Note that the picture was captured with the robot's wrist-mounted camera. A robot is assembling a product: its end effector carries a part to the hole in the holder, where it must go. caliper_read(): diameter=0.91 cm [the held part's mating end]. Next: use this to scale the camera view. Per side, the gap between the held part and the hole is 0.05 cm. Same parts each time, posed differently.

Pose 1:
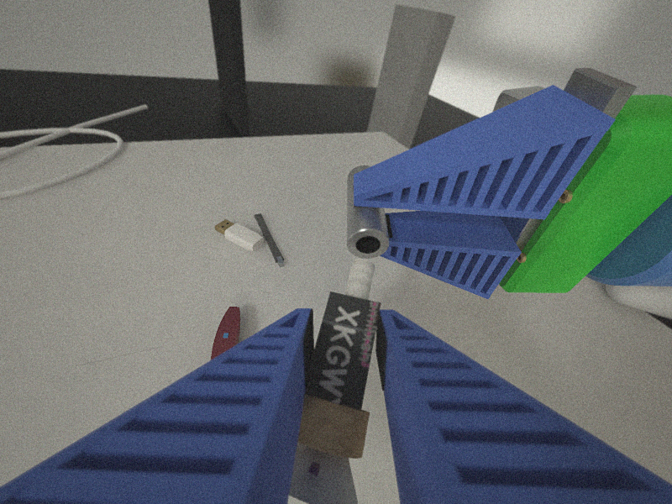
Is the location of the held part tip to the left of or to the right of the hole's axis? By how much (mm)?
left, 2 mm

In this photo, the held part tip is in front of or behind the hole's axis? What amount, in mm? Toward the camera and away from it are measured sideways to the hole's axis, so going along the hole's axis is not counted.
behind, 3 mm

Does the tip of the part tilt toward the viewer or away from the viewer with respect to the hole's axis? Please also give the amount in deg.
toward, 14°

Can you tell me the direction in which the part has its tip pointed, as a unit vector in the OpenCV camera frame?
[0.25, -0.86, 0.45]

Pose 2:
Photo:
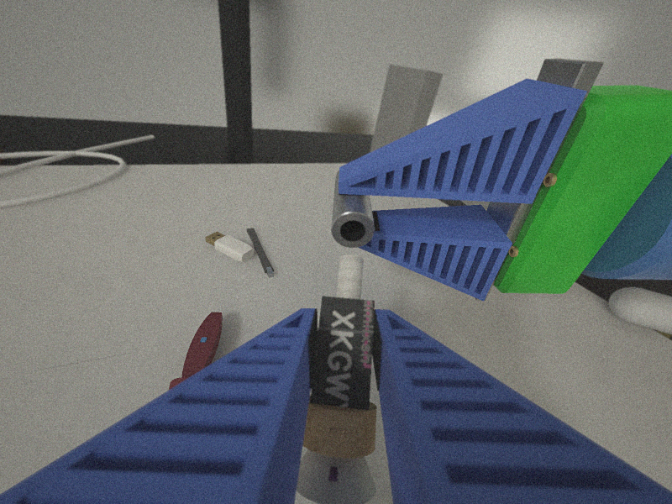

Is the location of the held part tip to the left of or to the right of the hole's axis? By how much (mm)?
left, 1 mm

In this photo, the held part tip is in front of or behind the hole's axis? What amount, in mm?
behind, 7 mm

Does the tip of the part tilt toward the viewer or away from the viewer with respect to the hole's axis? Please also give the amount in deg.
toward, 33°

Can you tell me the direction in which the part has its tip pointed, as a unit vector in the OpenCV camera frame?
[0.10, -0.94, 0.31]

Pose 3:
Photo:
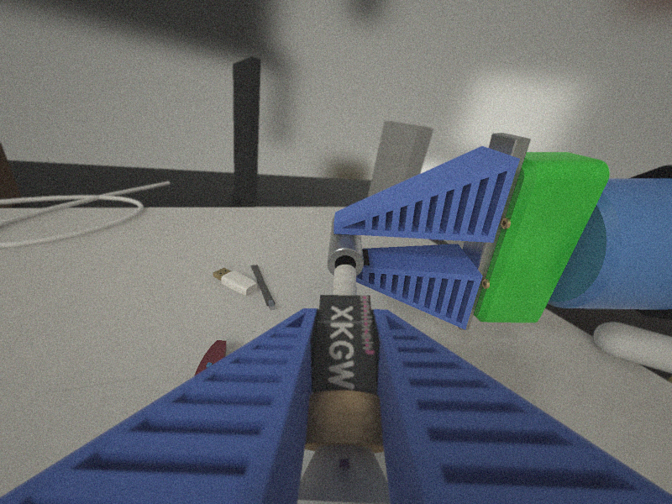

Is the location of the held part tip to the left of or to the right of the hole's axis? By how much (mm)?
0 mm

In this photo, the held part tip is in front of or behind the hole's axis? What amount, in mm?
in front, 4 mm

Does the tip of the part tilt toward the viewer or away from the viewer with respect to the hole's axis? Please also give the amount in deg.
toward, 18°

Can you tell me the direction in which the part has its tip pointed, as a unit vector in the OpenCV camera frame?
[0.03, -0.74, 0.67]

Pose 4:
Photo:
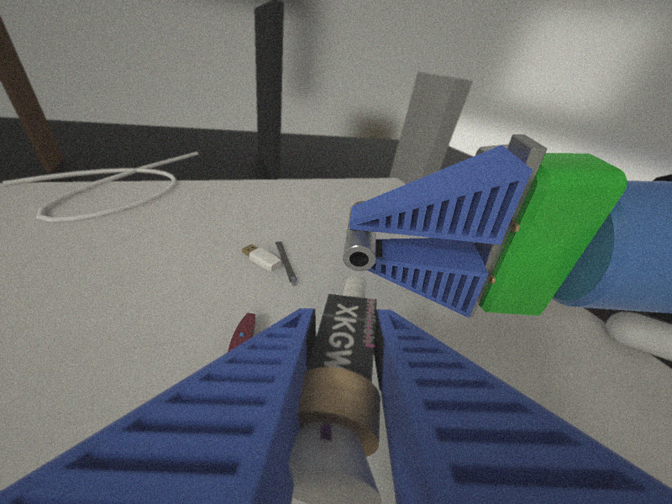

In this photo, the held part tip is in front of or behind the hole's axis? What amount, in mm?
in front, 6 mm

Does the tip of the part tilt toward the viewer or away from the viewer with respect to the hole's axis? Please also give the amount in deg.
away, 5°

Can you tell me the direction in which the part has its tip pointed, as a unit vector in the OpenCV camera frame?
[0.17, -0.54, 0.83]

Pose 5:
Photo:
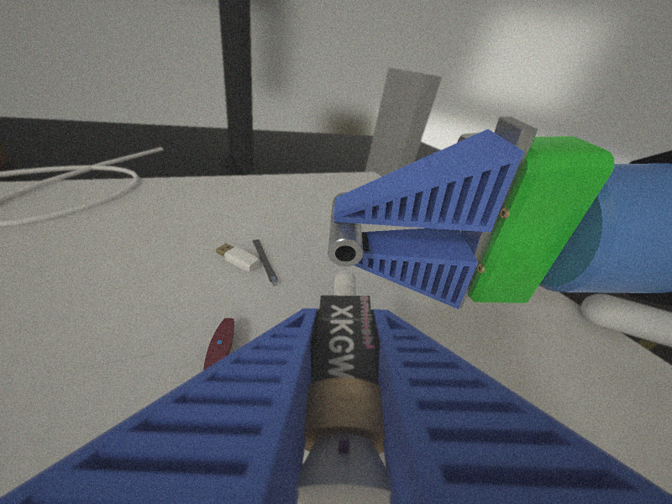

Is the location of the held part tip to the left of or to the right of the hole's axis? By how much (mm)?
0 mm

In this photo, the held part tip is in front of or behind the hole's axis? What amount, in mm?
0 mm

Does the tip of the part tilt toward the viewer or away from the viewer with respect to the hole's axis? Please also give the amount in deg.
0°

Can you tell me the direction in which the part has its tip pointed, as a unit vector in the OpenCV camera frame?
[0.03, -0.62, 0.78]

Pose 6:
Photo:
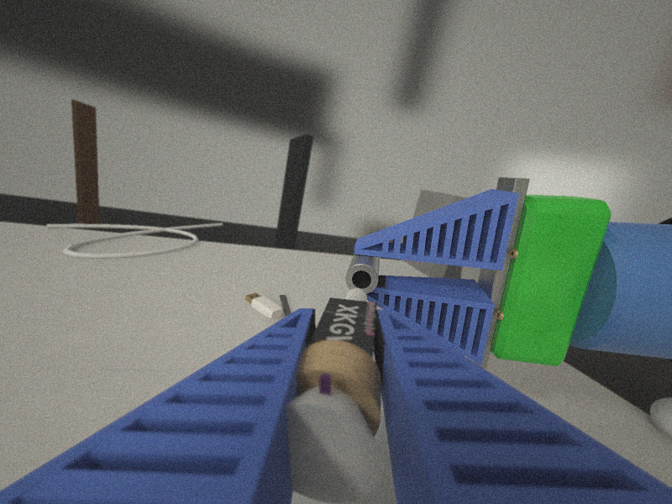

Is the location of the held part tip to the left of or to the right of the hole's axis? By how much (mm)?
0 mm

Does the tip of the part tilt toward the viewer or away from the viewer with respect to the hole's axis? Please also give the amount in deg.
0°

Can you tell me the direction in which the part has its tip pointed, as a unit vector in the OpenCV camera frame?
[0.18, -0.28, 0.94]

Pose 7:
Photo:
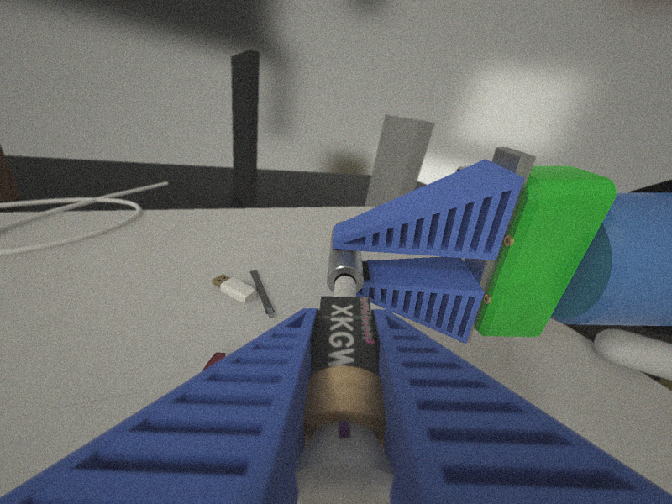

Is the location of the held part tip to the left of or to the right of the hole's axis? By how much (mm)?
0 mm

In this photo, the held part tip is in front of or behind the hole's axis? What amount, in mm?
in front, 3 mm

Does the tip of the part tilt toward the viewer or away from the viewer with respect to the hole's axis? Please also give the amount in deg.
0°

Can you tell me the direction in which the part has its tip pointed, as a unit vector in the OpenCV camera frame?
[0.03, -0.52, 0.85]

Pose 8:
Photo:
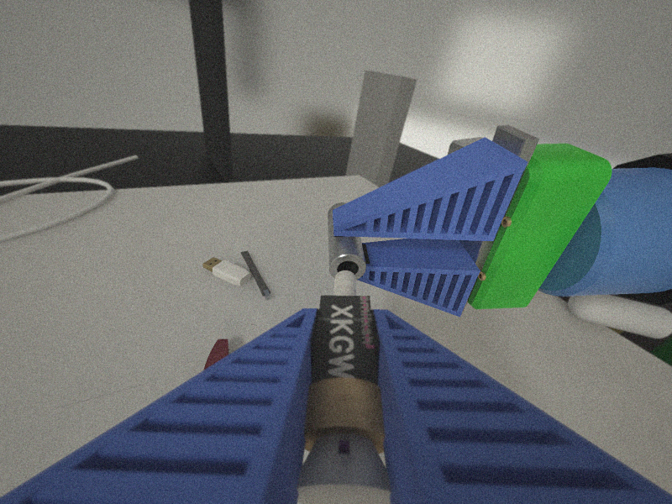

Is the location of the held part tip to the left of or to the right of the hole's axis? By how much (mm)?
left, 2 mm

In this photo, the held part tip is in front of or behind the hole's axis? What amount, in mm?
in front, 2 mm

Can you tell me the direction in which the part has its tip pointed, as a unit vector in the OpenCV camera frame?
[0.03, -0.62, 0.78]
